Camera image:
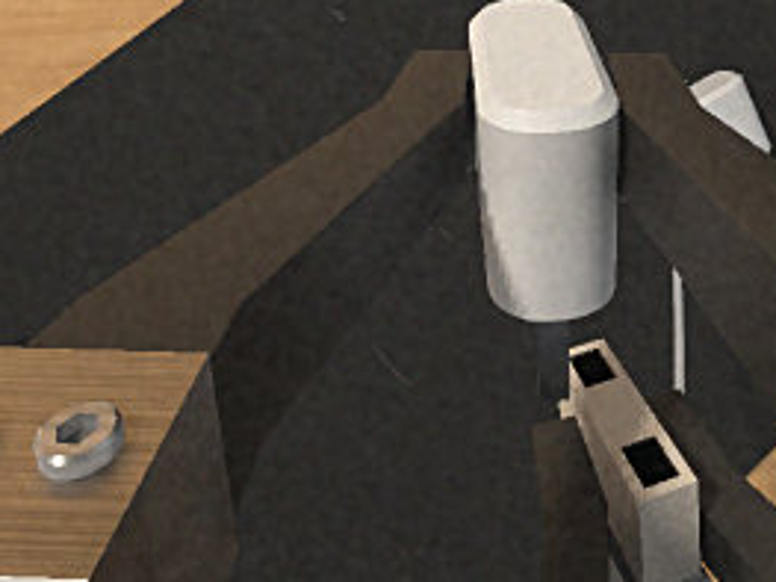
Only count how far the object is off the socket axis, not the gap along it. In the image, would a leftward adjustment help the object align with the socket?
No
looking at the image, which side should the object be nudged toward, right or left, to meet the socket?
right
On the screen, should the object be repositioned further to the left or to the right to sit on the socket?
It should be repositioned further to the right.
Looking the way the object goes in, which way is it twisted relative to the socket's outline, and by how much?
Clockwise, 14°
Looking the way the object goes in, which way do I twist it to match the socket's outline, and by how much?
Counterclockwise, 14°
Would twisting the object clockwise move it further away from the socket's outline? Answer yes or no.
Yes
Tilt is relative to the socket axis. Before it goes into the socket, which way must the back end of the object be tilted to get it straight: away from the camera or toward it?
The back end must be tilted 3° away from the camera.
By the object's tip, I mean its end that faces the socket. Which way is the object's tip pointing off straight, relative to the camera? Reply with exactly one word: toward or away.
away
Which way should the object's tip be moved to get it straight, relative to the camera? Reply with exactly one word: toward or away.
toward
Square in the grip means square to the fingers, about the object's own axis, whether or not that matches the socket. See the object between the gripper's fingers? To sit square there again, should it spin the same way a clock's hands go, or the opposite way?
It should spin the same way as a clock's hands, by 7°.
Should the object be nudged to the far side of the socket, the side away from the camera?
Yes
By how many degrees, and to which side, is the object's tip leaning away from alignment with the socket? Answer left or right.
4 degrees, left
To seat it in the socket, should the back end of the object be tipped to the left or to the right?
left
